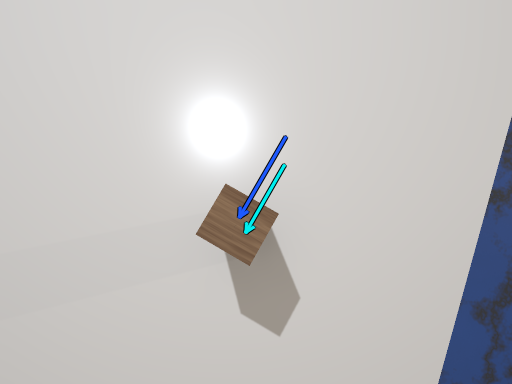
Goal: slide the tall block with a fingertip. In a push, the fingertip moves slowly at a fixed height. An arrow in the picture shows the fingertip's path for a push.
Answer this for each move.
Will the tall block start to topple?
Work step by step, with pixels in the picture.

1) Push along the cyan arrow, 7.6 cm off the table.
Center of mass: (242, 227)
Path: (284, 165) to (246, 232)
The push is 7.6 cm up, and the edge of the base is 1.1 cm past the center of mass.
Tipping takes table friction over about 0.1, and most tables have more.
Answer: Yes
